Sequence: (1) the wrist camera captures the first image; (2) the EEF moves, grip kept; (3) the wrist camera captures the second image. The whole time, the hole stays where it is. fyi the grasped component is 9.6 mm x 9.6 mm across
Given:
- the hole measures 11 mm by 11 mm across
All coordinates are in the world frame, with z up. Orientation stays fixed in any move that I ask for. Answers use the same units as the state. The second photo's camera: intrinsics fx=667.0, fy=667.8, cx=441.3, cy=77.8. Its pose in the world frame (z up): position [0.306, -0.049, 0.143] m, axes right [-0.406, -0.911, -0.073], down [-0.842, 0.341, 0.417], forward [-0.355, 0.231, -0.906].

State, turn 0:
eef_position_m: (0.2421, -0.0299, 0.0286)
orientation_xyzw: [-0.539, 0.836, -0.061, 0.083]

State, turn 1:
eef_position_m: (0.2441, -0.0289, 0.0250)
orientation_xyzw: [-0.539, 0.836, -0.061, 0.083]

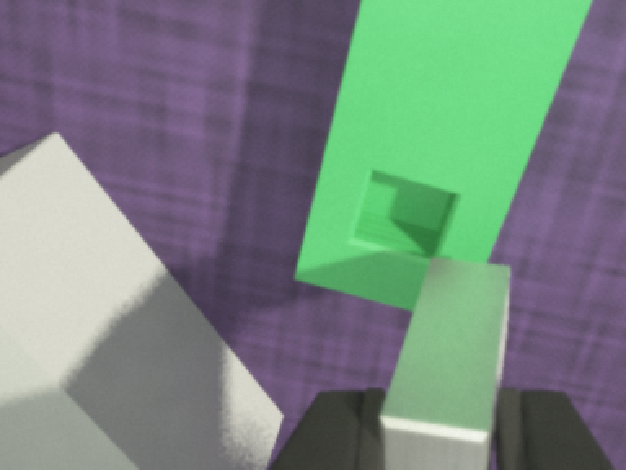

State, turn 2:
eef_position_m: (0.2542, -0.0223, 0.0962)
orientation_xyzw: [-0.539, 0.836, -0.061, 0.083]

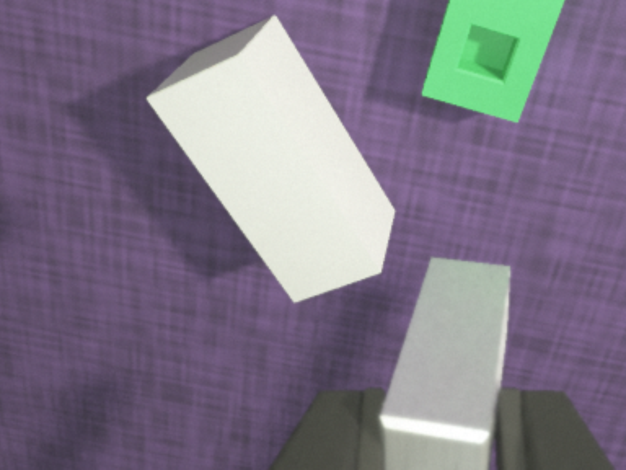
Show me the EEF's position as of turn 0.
(0.2421, -0.0299, 0.0286)
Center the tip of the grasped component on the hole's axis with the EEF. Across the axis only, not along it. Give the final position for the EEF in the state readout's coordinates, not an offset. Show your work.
Now at (0.2542, -0.0223, 0.0962)
Move by (-0.0003, -0.0012, 0.0000)
x: 0.2542 - 0.0003 = 0.2539
y: -0.0223 - 0.0012 = -0.0235
z: 0.0962 + 0.0000 = 0.0962
=> (0.2539, -0.0235, 0.0962)
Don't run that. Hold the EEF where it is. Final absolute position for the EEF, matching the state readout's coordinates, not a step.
(0.2542, -0.0223, 0.0962)
